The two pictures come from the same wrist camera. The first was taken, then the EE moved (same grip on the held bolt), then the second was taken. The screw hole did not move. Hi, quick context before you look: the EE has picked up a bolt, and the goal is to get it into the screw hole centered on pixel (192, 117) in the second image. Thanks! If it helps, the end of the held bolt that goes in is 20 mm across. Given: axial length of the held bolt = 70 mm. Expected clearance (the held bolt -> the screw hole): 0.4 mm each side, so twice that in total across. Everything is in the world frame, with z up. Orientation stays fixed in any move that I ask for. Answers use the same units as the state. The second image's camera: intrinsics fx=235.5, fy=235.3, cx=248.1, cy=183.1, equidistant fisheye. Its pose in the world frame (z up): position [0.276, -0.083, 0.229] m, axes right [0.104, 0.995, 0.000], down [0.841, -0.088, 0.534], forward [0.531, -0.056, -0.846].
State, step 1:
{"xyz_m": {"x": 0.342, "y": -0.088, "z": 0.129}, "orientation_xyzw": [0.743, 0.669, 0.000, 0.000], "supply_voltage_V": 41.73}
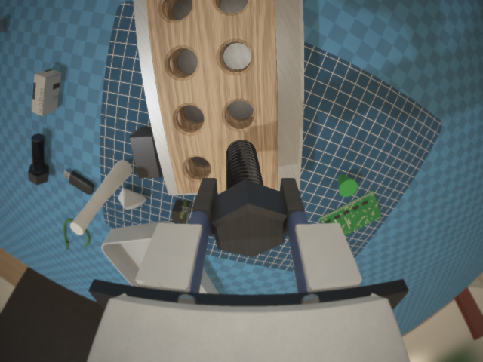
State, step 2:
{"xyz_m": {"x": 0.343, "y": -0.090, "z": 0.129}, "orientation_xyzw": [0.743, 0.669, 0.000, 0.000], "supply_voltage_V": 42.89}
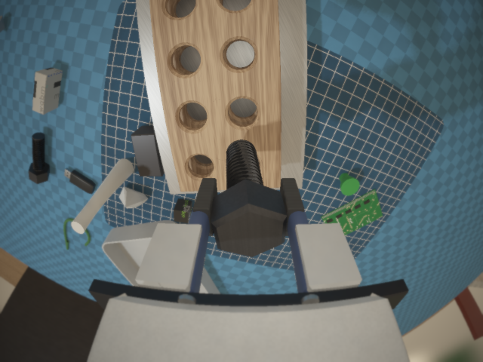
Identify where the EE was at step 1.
{"x": 0.342, "y": -0.088, "z": 0.129}

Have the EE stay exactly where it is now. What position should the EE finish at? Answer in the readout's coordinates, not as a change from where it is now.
{"x": 0.343, "y": -0.090, "z": 0.129}

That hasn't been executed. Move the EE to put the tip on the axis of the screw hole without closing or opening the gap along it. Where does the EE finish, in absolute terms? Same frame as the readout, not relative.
{"x": 0.320, "y": -0.122, "z": 0.129}
